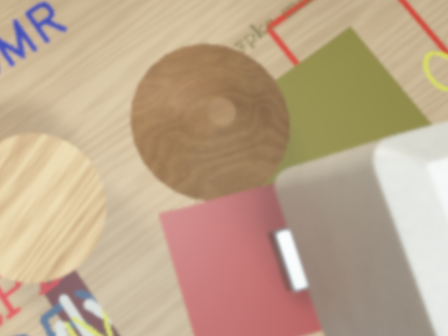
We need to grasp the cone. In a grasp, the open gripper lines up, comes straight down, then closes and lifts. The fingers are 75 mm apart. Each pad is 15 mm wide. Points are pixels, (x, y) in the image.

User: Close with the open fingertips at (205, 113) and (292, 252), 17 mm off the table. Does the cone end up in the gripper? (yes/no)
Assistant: no
